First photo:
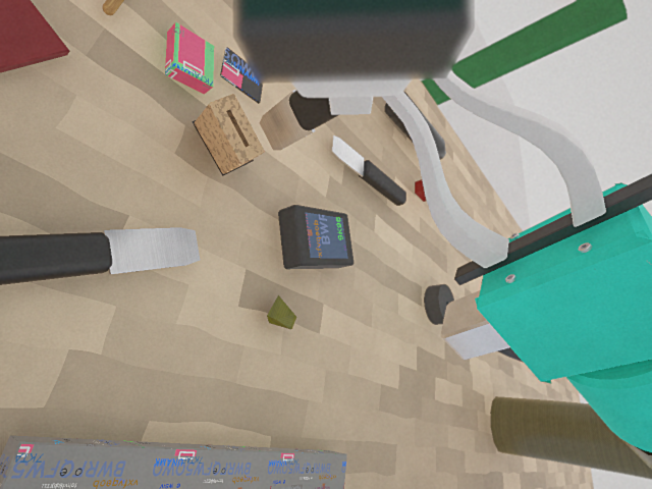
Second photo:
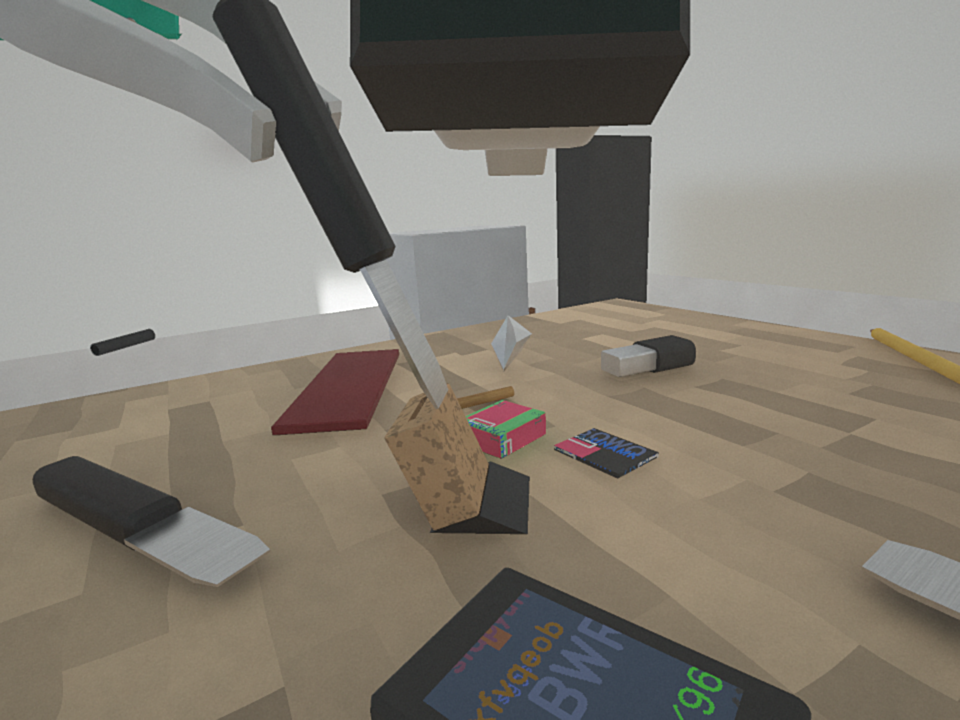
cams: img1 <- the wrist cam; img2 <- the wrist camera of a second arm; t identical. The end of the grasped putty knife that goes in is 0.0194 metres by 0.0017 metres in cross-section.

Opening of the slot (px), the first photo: [238, 128]
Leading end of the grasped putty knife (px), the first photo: [266, 136]
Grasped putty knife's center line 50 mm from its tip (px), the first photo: [311, 106]
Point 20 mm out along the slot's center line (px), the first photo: [251, 117]
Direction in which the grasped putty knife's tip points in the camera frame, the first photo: [-0.52, 0.00, 0.86]
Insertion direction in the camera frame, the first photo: [-0.53, 0.01, 0.85]
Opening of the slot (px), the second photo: [418, 407]
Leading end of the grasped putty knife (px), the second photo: [442, 399]
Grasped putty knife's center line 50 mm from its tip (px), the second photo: [362, 242]
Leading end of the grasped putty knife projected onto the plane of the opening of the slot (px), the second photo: [446, 406]
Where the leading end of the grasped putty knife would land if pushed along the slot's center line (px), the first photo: [265, 137]

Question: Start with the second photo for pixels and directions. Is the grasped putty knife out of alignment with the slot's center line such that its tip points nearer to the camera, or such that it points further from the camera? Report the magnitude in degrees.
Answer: Nearer, 1°

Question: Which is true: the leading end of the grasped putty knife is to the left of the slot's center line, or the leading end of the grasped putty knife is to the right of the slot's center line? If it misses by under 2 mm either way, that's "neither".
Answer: Right

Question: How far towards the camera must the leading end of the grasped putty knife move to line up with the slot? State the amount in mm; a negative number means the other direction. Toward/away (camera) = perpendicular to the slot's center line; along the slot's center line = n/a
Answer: -13.4

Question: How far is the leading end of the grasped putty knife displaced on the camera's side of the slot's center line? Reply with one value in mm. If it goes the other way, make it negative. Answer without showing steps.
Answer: +13.4

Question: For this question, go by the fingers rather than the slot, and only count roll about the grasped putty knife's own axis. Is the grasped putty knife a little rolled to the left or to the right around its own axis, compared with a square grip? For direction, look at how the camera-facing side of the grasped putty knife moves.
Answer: Right
